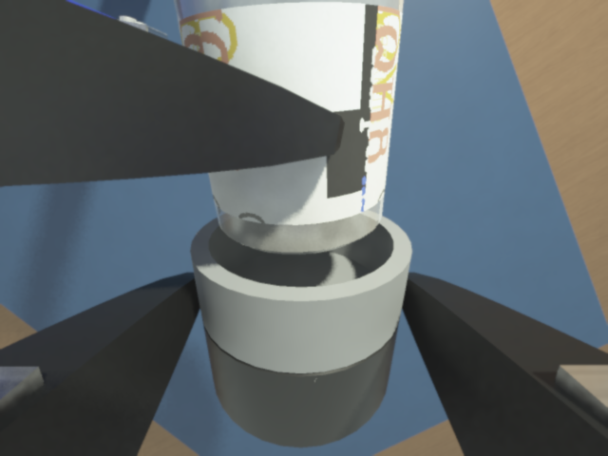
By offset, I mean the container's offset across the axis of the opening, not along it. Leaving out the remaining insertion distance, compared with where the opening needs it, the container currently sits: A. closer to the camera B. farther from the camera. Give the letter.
B
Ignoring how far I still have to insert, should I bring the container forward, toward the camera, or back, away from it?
I should bring it forward.
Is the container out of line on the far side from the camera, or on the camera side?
On the far side from the camera, 4.6 mm.
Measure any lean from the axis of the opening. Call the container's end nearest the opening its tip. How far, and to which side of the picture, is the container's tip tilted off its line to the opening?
2.5° to the right
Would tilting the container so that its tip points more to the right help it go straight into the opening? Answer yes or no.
no
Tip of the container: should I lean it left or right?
Left.
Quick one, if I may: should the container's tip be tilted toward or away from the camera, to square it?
Toward
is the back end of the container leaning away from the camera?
no
